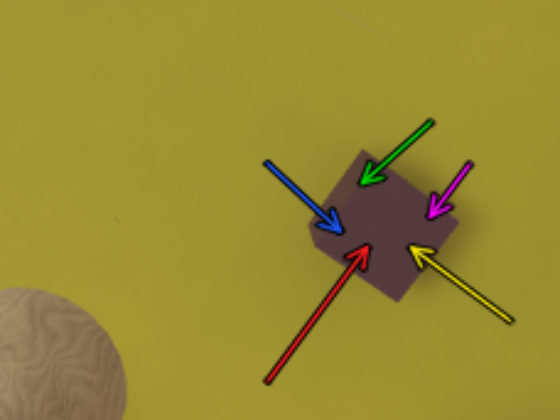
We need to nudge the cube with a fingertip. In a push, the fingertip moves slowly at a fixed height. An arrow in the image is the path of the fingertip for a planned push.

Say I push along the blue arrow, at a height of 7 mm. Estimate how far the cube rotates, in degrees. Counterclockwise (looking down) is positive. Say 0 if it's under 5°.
33
